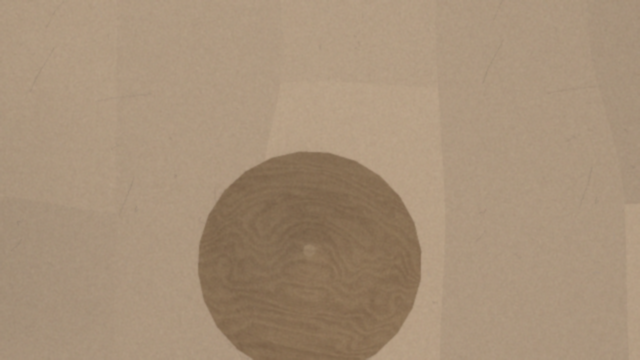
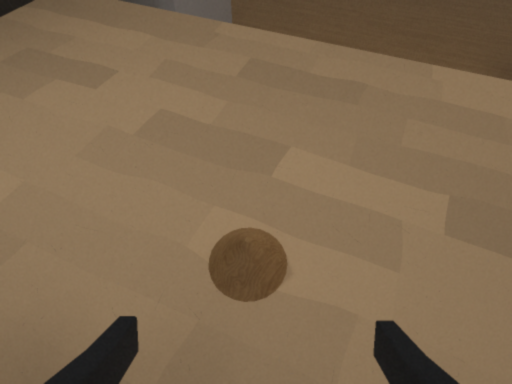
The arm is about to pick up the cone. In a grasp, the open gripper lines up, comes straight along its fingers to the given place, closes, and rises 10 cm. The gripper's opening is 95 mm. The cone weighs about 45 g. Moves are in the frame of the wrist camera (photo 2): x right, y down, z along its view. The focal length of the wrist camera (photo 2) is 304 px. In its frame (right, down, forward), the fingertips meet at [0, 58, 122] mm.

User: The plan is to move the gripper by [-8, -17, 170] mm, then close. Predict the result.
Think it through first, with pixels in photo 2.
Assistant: Open fingertips: [198, 233] and [297, 235]
Their height above the table: 23 mm
Way in: clear.
The fingers overlap it by 30 mm from their tips.
They meet a corner or a slope.
That's too steep for friction to hold.
Answer: It slips out of the fingers as they lift.
